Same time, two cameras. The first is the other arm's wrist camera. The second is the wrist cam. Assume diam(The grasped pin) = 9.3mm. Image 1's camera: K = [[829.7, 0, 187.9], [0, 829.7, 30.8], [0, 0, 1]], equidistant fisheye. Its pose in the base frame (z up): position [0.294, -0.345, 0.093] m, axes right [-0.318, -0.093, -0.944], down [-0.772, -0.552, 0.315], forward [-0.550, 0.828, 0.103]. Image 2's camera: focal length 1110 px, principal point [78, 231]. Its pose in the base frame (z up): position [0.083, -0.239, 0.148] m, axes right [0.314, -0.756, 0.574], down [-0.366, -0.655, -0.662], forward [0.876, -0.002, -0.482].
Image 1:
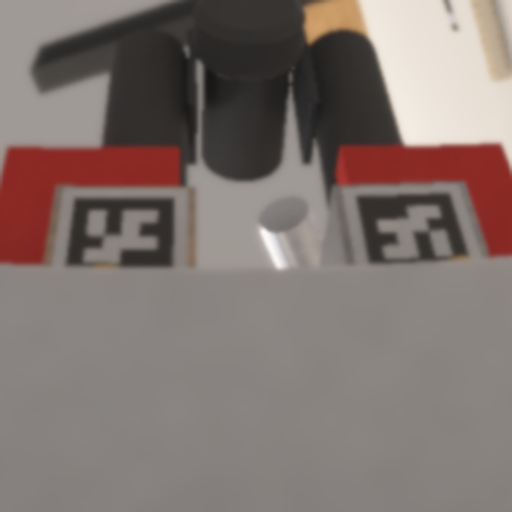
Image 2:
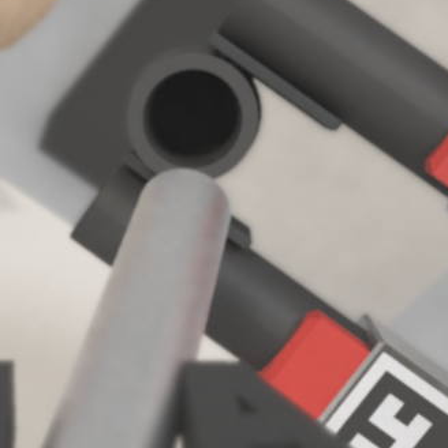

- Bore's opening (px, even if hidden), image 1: [242, 153]
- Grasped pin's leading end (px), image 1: [283, 214]
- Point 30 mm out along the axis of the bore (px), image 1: [235, 266]
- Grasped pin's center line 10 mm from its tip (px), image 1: [300, 252]
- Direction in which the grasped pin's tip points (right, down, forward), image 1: [-0.37, -0.83, -0.42]
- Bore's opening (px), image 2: [192, 118]
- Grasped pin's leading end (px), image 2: [184, 210]
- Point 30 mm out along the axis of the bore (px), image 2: [187, 131]
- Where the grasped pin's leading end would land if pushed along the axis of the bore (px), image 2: [186, 199]
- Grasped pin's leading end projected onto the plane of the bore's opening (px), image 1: [288, 171]
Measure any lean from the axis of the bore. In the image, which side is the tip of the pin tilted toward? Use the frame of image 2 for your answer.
Right
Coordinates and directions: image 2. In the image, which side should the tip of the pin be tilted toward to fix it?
Left
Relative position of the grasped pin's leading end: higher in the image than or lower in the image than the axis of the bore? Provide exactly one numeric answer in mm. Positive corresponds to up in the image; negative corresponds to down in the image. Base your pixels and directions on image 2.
-8.8
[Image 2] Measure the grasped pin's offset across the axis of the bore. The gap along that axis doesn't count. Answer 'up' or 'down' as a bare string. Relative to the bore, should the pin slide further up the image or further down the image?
up
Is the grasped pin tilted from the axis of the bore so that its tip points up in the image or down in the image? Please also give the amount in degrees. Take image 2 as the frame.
Up, 21°
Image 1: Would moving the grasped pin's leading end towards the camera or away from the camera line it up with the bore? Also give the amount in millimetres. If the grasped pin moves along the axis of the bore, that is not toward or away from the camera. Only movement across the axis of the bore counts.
Away, 3.7 mm
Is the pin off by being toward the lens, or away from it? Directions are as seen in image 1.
Toward the lens, 3.7 mm.
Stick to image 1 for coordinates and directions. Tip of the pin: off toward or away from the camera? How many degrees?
Away, 4°
